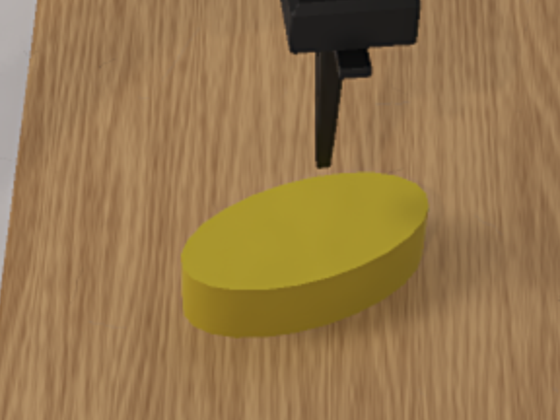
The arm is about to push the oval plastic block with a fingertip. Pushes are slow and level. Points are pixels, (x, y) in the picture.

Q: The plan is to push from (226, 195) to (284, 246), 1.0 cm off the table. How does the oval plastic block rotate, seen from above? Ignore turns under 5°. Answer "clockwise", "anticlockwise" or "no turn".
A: no turn
